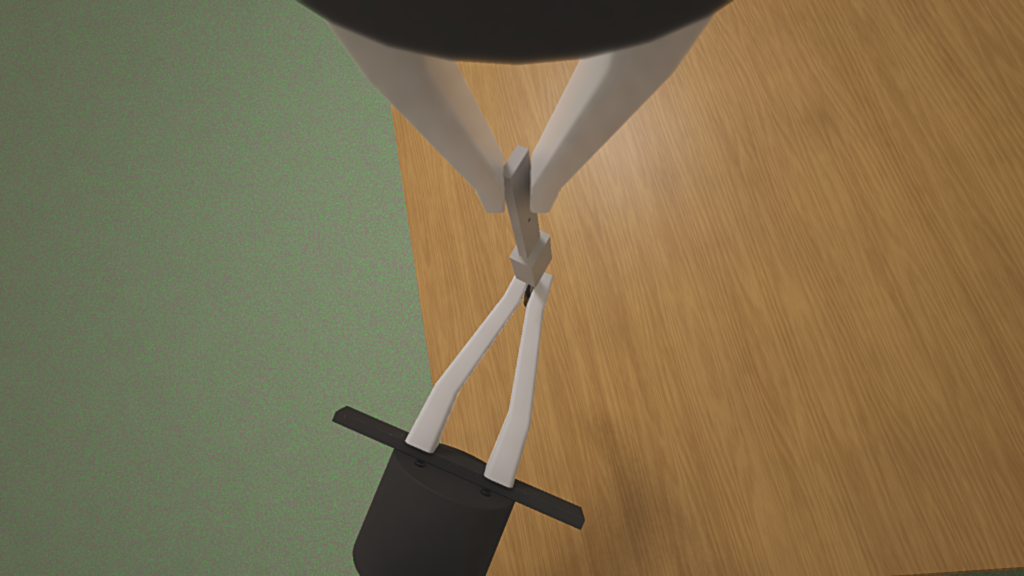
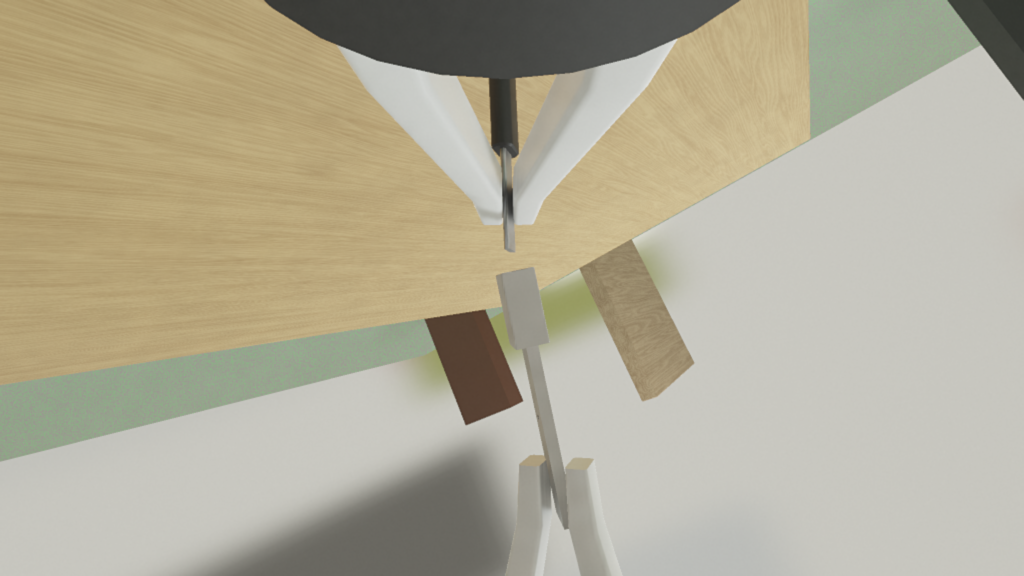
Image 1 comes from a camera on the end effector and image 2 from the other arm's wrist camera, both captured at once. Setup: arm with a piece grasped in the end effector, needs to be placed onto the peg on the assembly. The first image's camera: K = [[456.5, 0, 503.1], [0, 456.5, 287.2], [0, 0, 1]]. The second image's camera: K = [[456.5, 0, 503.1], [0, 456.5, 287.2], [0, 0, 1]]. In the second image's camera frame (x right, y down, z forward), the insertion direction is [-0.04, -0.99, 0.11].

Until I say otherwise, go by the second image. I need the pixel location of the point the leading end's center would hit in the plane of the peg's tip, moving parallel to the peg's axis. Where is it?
(512, 251)
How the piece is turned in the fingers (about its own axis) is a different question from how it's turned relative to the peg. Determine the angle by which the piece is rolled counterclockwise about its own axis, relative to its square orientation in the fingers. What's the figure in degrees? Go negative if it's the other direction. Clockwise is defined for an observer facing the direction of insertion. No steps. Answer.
-29
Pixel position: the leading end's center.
(513, 271)
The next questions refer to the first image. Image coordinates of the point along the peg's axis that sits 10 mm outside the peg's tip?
(534, 270)
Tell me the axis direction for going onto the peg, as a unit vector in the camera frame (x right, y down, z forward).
[0.03, 0.17, 0.99]
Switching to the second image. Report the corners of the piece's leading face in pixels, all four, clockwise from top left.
(495, 275), (500, 273), (534, 266), (525, 268)
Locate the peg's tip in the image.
(510, 250)
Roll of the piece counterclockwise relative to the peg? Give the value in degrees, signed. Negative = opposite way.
-23
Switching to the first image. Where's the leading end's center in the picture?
(533, 268)
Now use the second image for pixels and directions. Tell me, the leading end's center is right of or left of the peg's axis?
right
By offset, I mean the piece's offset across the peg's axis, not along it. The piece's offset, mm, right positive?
0.9 mm
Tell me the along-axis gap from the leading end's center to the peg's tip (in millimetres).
6.4
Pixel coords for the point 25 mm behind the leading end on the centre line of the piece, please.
(529, 347)
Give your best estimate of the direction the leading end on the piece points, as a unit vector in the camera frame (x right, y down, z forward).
[-0.21, -0.98, -0.02]
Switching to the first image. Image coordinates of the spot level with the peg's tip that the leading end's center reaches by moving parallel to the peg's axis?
(533, 270)
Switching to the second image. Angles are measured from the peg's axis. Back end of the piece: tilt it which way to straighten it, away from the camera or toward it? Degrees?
Toward the camera, 7°
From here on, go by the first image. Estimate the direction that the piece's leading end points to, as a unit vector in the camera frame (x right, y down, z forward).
[0.13, 0.34, 0.93]
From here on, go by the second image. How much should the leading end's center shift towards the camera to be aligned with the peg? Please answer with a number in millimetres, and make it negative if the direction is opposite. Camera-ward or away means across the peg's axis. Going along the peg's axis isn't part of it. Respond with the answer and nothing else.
1.8
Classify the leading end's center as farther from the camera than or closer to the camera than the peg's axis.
farther
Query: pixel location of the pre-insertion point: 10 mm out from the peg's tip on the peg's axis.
(511, 281)
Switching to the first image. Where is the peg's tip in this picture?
(533, 275)
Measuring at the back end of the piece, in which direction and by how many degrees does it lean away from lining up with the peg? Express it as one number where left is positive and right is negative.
+6°
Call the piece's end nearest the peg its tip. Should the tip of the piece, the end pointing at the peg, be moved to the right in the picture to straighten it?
No
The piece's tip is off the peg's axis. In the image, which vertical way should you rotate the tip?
Up
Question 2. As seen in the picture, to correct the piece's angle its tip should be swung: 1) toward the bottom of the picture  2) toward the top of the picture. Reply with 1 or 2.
2
